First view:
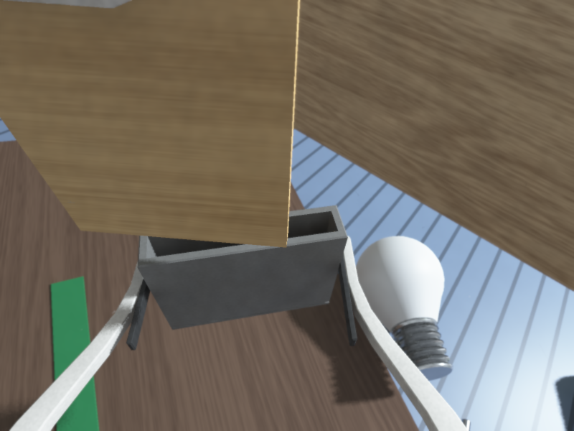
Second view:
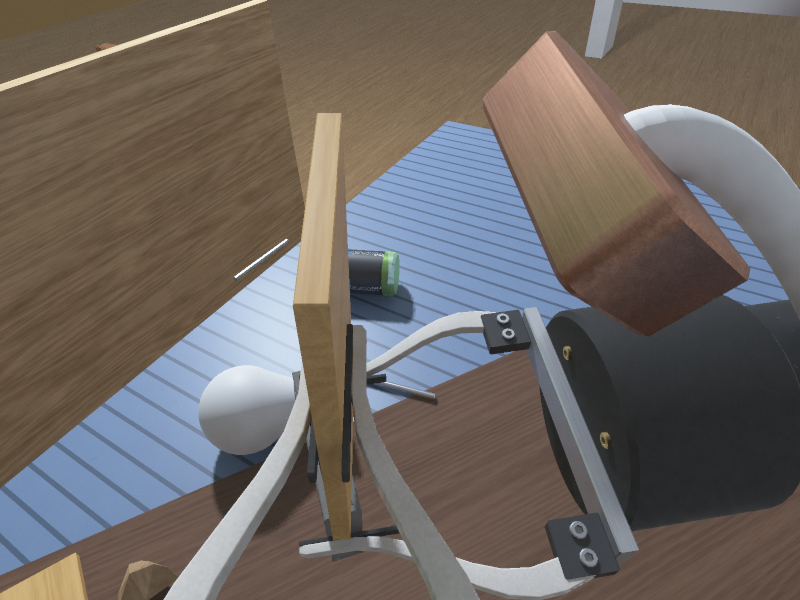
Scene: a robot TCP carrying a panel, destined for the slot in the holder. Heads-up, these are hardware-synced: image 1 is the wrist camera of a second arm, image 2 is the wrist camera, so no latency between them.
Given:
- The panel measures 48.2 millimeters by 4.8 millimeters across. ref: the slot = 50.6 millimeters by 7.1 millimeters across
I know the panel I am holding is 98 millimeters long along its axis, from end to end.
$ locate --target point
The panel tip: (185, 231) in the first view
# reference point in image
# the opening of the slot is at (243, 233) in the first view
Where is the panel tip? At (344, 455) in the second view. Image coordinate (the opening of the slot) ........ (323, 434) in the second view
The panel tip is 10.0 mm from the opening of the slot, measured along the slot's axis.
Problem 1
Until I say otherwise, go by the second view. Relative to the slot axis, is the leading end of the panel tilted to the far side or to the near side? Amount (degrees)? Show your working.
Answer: If it were straight, the panel would be seen about 25° from end-on
It's seen about 25° from end-on
Its tail end leans 25 - 25 = 0°
So: 0°
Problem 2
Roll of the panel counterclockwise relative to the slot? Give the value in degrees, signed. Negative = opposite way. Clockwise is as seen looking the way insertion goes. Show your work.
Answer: Across its leading end, its midline runs from (336, 455) to (352, 455)
Matched to the slot, that would run from (336, 457) to (352, 453)
So it's rolled about 16° clockwise
So: -16
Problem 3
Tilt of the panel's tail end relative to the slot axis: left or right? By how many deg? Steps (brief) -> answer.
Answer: Leading end at (344, 455)
50 mm back along its center line: (336, 361)
If it were straight, that would be at (335, 359)
The difference has a component of 0.4 px right
At about 4.38 px/mm, that's 0.4 / 4.38 = 0.1 mm
Its tail end leans asin(0.1 / 50) = 0° that way
So: 0°
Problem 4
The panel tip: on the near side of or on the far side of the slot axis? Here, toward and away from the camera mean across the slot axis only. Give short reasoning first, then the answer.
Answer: The second view: leading end at (344, 455), slot at (323, 434)
The first view: leading end at (185, 231), slot at (243, 233)
Let g be the gap along the axis, d the offset away from the second view's camera, and s the offset to the right in the second view
s ≈ 5.8 mm
In the second view it looks -7.3 mm out along the axis: 0.46 g + 0.89 d - 0.03 s = -7.3
In the first view it looks 1.9 mm out along the axis: 0.58 g - 0.06 d - 0.81 s = 1.9
Solving: g = 10.0 mm, d = -13.2 mm
So: Near side
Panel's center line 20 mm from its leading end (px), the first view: (165, 170)
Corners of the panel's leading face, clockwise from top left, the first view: (89, 215), (288, 231), (286, 248), (81, 231)
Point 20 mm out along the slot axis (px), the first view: (239, 182)
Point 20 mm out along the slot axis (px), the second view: (318, 403)
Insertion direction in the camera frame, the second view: [-0.03, 0.66, 0.75]
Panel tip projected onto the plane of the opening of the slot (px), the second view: (345, 469)
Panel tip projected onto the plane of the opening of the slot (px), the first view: (192, 253)
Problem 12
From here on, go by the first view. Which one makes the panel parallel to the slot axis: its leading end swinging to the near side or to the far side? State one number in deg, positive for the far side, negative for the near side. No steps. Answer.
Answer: 0
